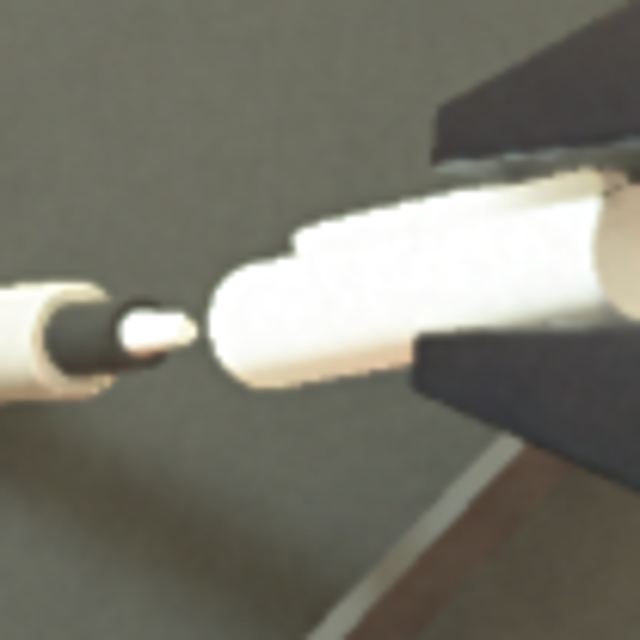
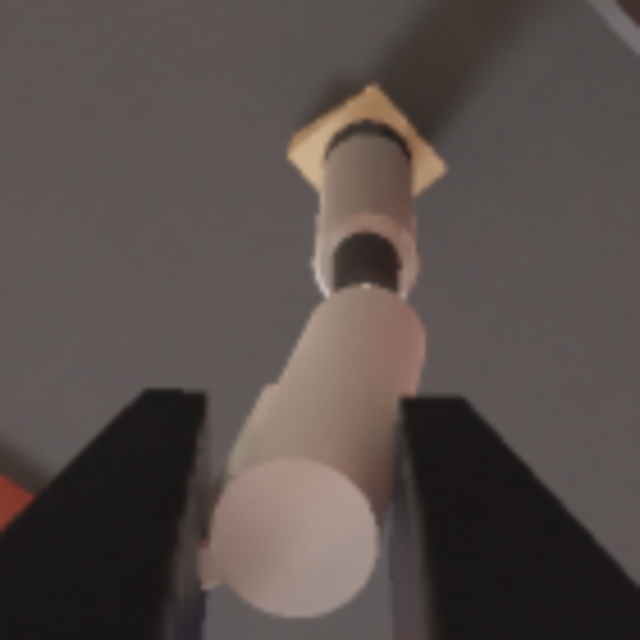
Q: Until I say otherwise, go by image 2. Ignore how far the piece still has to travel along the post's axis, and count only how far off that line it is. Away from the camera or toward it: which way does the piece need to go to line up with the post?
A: away
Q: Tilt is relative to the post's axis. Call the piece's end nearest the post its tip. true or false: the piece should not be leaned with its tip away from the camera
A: true
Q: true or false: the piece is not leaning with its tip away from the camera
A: false
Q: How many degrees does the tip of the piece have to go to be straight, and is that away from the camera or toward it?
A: 5°, toward the camera
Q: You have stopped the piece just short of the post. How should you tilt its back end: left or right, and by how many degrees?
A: Right, 5°
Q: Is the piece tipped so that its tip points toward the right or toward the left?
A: Its tip points toward the right.
